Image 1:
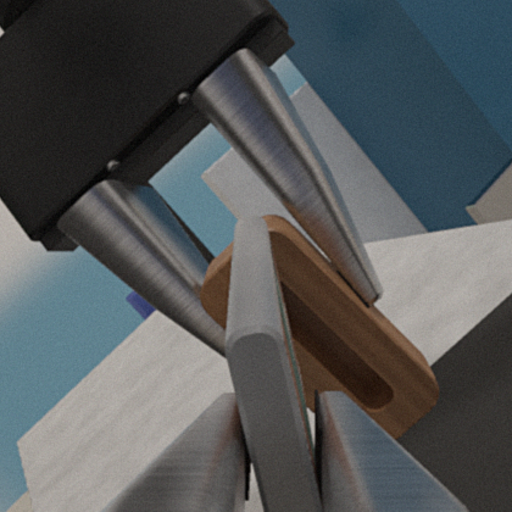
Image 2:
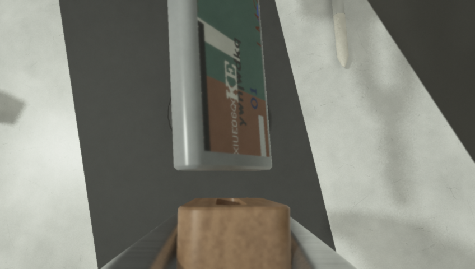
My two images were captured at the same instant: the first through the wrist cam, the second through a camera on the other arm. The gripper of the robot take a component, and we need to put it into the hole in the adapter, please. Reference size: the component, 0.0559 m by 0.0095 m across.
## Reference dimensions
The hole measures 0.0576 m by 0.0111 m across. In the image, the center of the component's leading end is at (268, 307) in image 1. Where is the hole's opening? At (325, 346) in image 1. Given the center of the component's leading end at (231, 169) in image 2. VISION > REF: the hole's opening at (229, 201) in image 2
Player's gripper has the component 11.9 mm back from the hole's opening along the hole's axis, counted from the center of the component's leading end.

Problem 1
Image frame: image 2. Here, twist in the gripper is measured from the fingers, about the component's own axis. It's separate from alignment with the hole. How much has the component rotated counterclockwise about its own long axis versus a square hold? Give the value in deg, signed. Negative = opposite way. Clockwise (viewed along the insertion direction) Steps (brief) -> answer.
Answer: Across its tip, its midline runs from (222, 170) to (240, 169)
Square in the fingers, that would run from (224, 170) to (239, 169)
So it's rolled about 12° counterclockwise
Answer: 12
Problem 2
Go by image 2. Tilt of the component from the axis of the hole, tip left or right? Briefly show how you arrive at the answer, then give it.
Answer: Tip at (231, 169)
50 mm back along its center line: (223, 35)
If it were straight, that would be at (231, 35)
The difference has a component of 8.3 px left
At about 2.67 px/mm, that's 8.3 / 2.67 = 3.1 mm
Its rear end leans asin(3.1 / 50) = 4° that way, so its tip points right
Answer: Right
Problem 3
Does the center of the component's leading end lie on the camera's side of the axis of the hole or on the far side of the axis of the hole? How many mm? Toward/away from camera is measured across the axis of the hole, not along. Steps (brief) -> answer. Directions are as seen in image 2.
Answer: Image 2: tip at (231, 169), hole at (229, 201)
Image 1: tip at (268, 307), hole at (325, 346)
Let g be the gap along the axis, d the offset away from image 2's camera, and s the offset to the right in image 2
s ≈ 0.9 mm
In image 2 it looks 10.8 mm out along the axis: 1.0 g + 0.04 d = 10.8
In image 1 it looks -13.7 mm out along the axis: 0.39 g + 0.76 d + 0.51 s = -13.7
Solving: g = 11.8 mm, d = -24.7 mm
Answer: 24.7 mm to the camera's side
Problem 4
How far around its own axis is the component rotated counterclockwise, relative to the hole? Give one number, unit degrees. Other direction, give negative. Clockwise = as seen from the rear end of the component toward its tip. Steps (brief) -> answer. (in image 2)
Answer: Across its tip, its midline runs from (222, 170) to (240, 169)
Matched to the hole, that would run from (221, 170) to (242, 169)
So it's rolled about 32° clockwise
Answer: -32
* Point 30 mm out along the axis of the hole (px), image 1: (331, 390)
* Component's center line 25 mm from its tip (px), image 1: (271, 336)
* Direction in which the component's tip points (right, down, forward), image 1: [-0.05, -0.19, 0.98]
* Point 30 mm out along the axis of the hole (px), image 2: (229, 130)
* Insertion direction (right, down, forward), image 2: [0.00, 0.99, -0.14]
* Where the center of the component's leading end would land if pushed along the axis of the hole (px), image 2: (231, 204)
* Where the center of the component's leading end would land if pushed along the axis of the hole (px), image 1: (269, 293)
